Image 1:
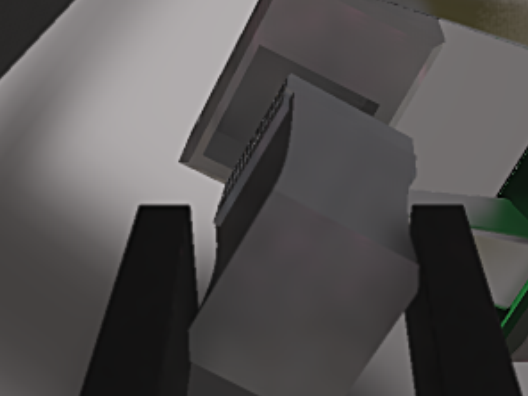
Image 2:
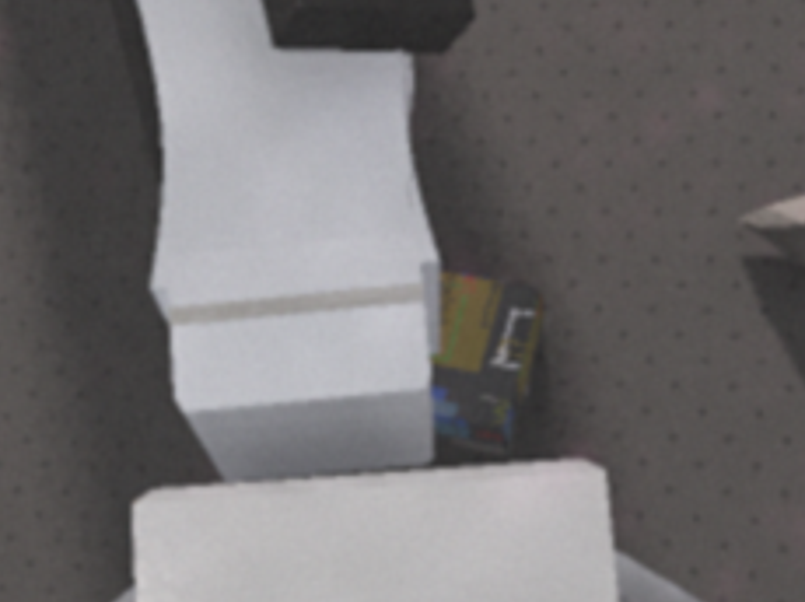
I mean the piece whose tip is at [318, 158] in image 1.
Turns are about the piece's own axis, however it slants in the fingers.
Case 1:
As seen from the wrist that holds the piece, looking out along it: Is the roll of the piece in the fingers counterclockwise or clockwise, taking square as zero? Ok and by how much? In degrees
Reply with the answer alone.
28.6° clockwise
